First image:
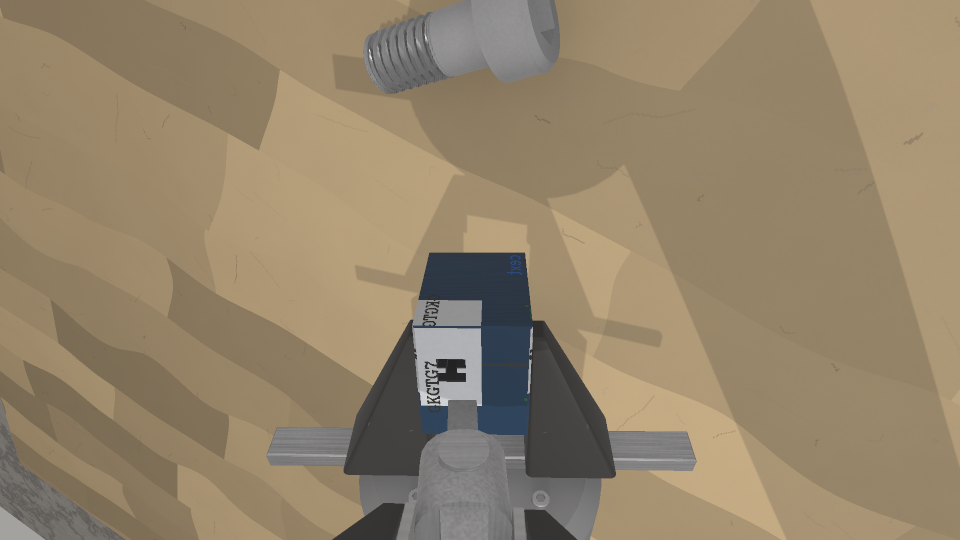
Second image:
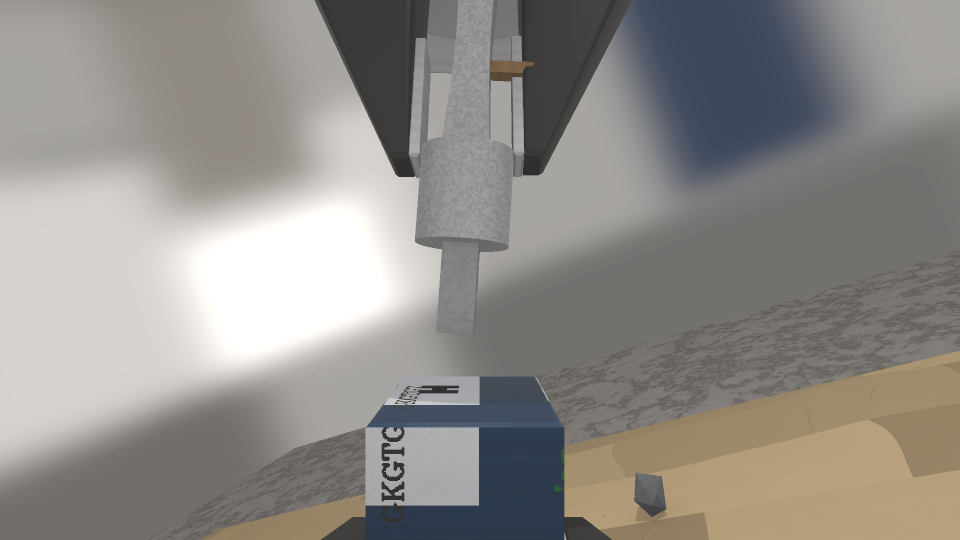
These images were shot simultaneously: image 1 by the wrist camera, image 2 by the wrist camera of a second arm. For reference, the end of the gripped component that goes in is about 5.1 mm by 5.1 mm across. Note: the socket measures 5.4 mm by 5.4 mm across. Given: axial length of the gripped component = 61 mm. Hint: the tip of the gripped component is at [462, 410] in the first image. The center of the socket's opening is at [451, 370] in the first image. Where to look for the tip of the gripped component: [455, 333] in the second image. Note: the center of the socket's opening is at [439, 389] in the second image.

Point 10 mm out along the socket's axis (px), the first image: [447, 407]
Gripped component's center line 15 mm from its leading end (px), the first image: [462, 473]
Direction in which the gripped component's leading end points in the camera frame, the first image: [-0.04, -0.41, 0.91]
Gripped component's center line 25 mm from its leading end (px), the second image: [467, 163]
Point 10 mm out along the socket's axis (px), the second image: [439, 321]
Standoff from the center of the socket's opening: 9 mm
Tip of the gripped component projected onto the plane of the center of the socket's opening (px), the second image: [455, 392]
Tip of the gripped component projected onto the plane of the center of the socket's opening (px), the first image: [464, 379]

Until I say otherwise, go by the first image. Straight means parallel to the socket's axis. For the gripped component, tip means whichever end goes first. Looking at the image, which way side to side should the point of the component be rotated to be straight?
Right

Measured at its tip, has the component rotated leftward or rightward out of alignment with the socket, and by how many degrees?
Leftward, 3°

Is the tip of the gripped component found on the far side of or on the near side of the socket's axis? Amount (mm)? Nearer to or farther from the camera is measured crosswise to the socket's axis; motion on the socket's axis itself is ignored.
2 mm to the far side

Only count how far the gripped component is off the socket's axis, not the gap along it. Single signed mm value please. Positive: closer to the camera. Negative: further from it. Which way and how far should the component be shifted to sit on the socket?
2

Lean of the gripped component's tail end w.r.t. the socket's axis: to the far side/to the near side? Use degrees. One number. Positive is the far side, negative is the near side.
-5

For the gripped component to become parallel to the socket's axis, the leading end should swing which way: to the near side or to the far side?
Near side

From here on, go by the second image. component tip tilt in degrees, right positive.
-4

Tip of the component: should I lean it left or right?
Right.
